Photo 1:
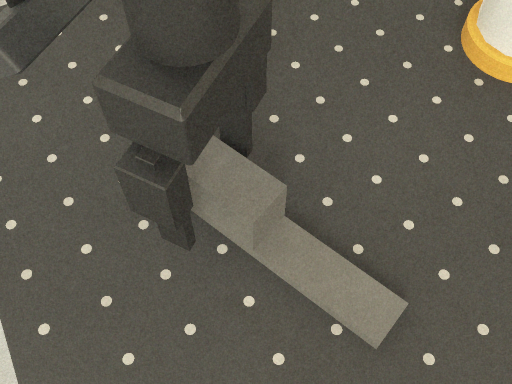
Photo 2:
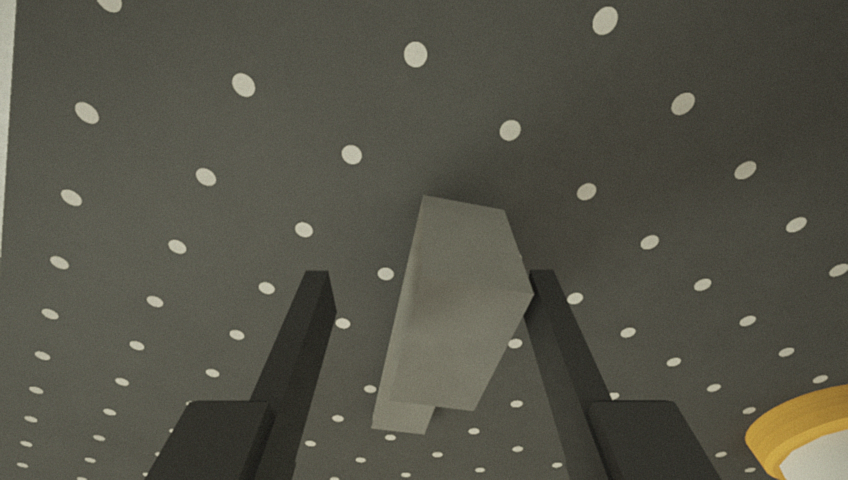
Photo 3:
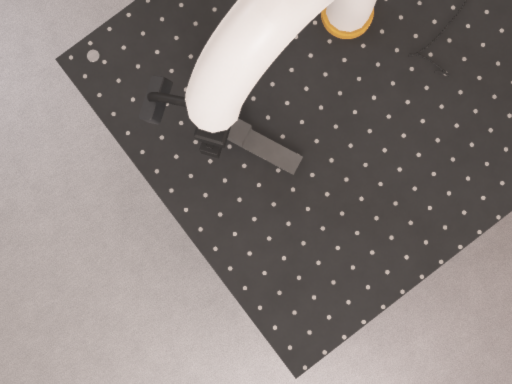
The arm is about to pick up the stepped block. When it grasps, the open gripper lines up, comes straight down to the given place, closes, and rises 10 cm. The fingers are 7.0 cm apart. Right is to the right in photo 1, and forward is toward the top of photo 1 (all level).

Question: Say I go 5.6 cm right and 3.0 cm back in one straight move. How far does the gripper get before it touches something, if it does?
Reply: All the way
